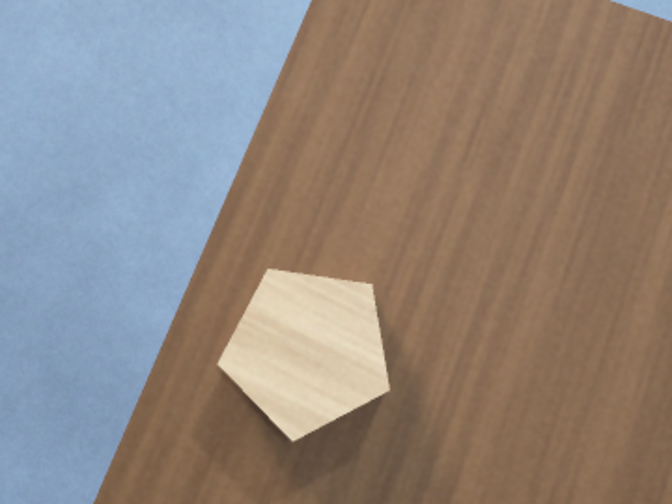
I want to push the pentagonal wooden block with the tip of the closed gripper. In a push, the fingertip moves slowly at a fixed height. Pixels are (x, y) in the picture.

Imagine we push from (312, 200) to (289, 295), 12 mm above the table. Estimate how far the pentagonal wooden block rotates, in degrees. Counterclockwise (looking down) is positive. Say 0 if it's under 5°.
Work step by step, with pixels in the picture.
In the picture, it goes mostly down.
The center of mass is at (311, 349).
The push's line passes left of the center of mass.
Pushing down, left of the center of mass, turns it counterclockwise.
Answer: 10
